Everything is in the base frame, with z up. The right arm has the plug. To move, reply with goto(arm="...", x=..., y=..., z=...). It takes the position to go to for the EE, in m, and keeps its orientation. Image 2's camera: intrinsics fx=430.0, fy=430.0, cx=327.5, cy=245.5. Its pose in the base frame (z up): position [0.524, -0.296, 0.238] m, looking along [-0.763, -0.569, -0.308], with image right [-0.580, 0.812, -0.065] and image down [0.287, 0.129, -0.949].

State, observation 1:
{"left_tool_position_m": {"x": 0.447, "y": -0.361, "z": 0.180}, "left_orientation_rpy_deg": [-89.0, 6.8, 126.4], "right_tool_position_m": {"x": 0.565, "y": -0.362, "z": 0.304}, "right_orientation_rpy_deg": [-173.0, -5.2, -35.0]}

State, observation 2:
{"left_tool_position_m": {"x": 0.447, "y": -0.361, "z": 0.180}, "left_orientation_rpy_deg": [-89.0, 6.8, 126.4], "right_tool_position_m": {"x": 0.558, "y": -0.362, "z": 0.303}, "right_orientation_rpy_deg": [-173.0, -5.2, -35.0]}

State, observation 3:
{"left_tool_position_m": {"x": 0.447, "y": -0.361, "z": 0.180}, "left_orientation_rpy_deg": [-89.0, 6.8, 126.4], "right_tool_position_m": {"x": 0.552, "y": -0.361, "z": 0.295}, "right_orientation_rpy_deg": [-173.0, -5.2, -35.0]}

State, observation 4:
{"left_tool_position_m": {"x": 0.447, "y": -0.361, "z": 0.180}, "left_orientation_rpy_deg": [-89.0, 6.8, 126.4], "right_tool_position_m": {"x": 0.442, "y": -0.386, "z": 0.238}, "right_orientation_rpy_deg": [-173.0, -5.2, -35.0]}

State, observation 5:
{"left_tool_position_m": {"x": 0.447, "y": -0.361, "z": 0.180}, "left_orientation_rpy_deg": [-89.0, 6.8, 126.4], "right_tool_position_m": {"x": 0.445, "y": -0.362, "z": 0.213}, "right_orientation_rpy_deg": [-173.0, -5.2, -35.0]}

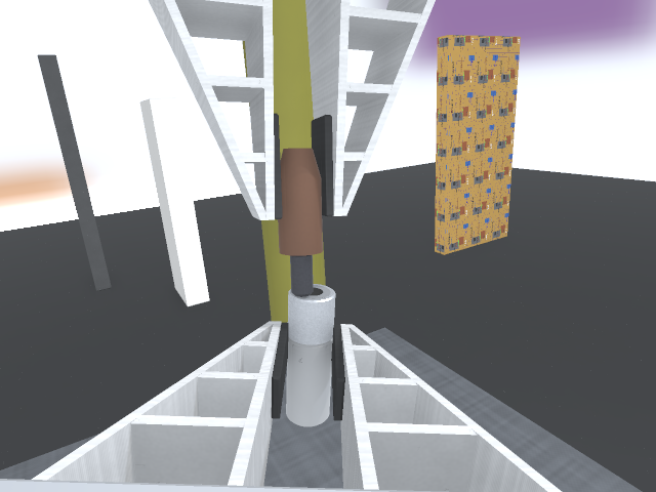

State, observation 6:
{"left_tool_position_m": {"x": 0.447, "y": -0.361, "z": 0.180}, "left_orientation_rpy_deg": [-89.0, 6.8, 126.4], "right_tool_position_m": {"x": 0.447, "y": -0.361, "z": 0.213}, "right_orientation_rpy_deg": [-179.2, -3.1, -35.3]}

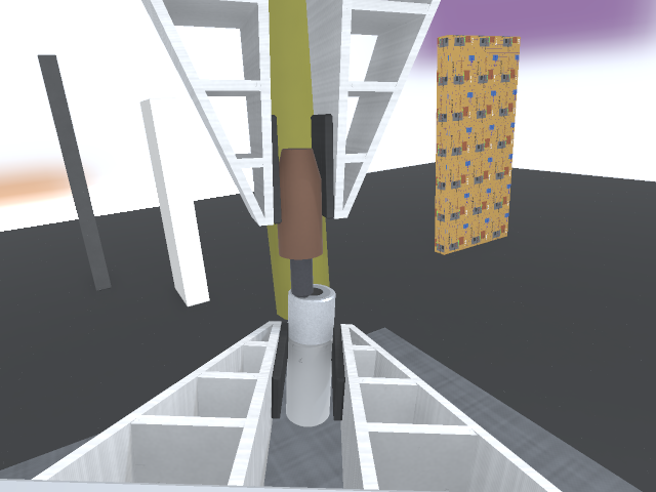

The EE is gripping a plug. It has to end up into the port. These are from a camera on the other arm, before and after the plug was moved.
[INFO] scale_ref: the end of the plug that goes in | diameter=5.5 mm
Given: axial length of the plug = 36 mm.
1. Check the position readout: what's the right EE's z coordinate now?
0.213 m
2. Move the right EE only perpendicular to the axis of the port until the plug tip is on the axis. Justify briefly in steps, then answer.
Now at {"x": 0.447, "y": -0.361, "z": 0.213}
Move by {"x": -0.004, "y": 0.000, "z": 0.000}
x: 0.447 - 0.004 = 0.443
y: -0.361 + 0.000 = -0.361
z: 0.213 + 0.000 = 0.213
Answer: goto(arm="right", x=0.443, y=-0.361, z=0.213)
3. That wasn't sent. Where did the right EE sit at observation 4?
{"x": 0.442, "y": -0.386, "z": 0.238}
